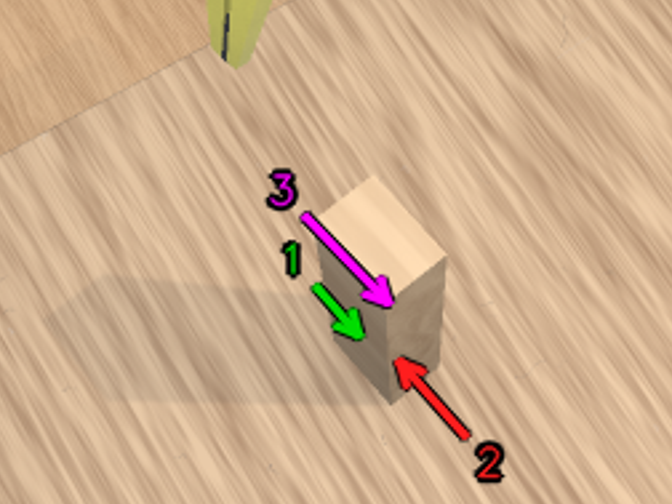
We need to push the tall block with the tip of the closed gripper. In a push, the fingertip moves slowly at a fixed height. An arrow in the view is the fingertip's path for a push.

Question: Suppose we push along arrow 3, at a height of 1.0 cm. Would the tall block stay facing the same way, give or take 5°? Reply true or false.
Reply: false
